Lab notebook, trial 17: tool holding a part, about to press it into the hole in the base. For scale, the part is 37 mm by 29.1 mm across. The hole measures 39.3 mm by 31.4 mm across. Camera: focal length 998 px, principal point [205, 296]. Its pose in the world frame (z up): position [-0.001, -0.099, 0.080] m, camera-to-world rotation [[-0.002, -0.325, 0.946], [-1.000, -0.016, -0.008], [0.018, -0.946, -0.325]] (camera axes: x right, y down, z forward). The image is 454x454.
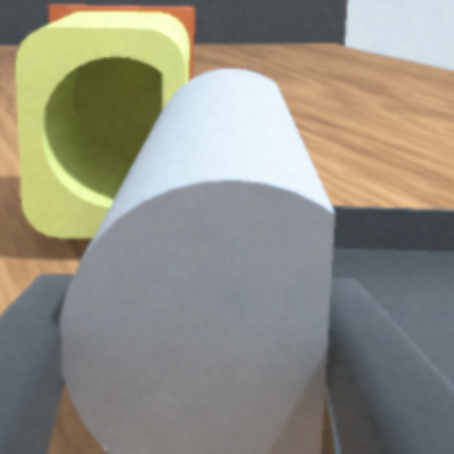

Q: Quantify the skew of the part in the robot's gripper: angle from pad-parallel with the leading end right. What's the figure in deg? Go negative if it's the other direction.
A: +2
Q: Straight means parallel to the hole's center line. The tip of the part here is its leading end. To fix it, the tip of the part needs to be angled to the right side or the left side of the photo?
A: It needs to be angled to the left side.
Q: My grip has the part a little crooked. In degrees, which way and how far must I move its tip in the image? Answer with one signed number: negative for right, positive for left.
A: 2°
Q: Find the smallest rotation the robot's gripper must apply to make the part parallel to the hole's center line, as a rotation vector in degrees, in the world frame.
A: [0, -2, 2]
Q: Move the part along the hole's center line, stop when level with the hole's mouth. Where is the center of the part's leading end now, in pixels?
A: [228, 134]
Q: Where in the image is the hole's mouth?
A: [117, 134]
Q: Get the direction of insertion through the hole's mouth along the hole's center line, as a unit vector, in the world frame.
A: [1.00, 0.00, 0.00]
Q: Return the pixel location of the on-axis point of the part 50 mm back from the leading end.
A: [230, 186]
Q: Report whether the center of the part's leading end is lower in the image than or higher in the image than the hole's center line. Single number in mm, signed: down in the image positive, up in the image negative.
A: +0.2
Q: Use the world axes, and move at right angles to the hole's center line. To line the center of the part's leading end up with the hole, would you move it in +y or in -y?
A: +y
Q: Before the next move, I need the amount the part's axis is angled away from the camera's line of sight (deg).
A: 9°
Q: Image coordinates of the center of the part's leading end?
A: [230, 146]
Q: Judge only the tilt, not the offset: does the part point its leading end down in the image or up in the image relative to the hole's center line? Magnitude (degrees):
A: down, 2°
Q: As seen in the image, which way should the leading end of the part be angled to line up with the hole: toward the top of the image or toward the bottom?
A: top
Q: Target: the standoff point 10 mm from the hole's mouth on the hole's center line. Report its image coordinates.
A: [114, 141]
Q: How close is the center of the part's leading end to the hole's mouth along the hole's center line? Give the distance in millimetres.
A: Unclear when looking along the axis: probably 0 to 21 mm. A side view would settle it.
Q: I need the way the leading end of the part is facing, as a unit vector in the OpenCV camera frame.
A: [0.02, -0.30, 0.95]
